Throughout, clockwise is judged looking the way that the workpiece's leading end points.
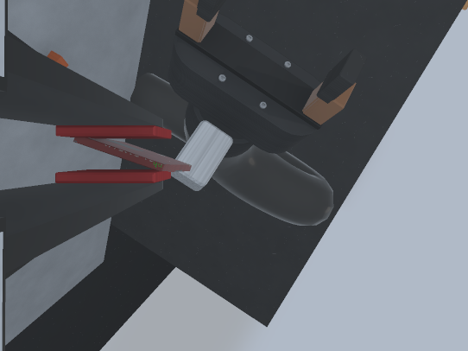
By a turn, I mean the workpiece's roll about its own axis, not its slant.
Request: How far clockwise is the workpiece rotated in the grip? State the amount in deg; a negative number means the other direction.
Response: 19

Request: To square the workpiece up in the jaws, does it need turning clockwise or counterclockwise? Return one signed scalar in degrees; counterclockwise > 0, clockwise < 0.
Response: 19
